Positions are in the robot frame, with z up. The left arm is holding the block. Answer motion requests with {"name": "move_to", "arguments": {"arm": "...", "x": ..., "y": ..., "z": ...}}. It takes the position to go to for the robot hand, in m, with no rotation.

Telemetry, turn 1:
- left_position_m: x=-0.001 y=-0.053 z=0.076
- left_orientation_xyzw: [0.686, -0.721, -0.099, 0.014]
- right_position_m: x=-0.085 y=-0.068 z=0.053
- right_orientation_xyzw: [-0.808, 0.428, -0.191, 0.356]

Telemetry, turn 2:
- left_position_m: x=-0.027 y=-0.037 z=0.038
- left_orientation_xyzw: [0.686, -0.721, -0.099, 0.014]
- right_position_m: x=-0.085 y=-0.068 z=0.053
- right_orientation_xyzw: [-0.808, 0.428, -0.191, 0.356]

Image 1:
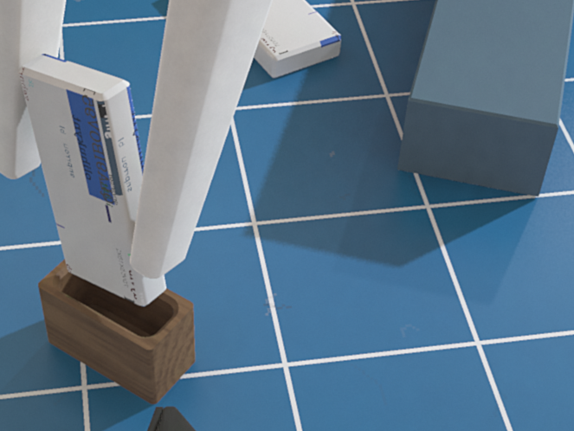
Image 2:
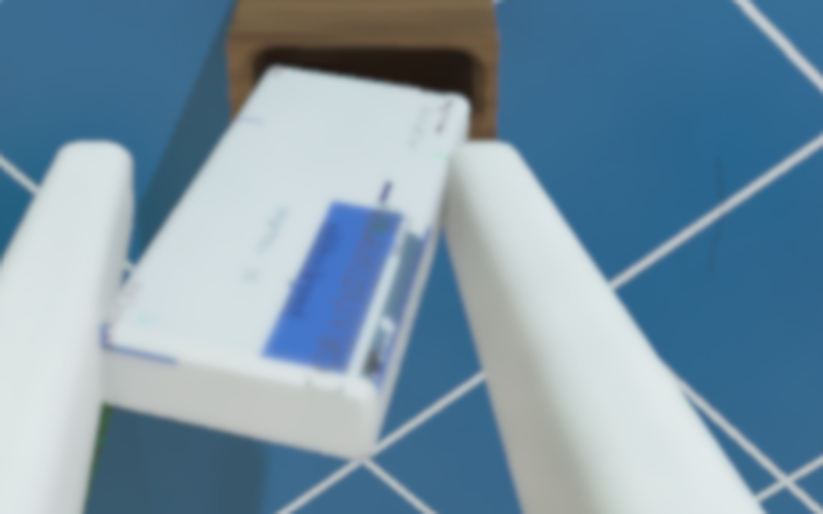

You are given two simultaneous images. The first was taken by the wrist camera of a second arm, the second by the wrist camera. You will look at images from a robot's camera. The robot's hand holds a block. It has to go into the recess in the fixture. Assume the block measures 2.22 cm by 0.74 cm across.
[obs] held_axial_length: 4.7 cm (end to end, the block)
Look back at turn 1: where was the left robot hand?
x=-0.001 y=-0.053 z=0.076

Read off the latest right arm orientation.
[-0.808, 0.428, -0.191, 0.356]
